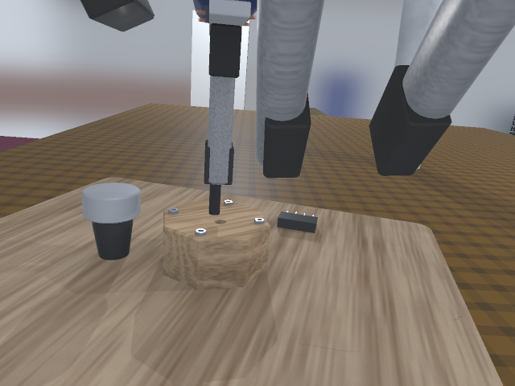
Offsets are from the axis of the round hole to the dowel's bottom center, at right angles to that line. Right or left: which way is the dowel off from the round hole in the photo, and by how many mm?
Left, 4 mm
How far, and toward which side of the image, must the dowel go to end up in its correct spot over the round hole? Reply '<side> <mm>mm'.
right 4mm
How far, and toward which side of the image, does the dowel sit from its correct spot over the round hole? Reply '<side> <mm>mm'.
left 4mm
